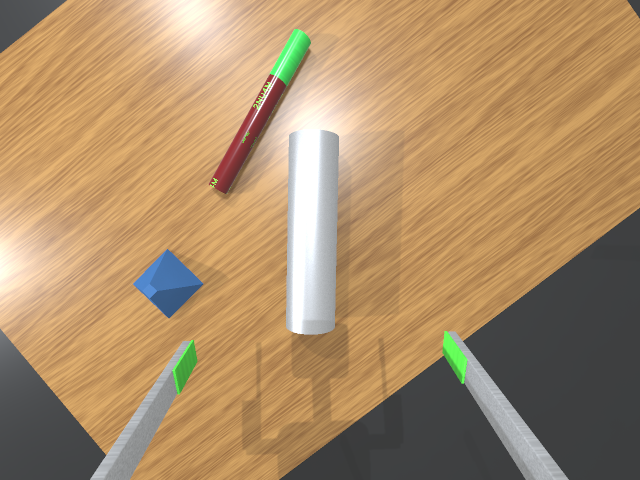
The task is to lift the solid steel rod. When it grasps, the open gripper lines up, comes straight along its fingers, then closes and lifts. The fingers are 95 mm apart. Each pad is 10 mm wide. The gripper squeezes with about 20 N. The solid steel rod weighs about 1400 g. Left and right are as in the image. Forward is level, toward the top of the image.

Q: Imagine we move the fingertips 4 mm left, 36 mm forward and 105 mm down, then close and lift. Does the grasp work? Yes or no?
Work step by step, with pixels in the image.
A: Open fingertips: (247, 242) and (377, 238)
Their height above the table: 37 mm
Way in: clear.
The fingers overlap it by 4 mm from their tips.
They meet a corner or a slope.
That's too steep for friction to hold.
Answer: No
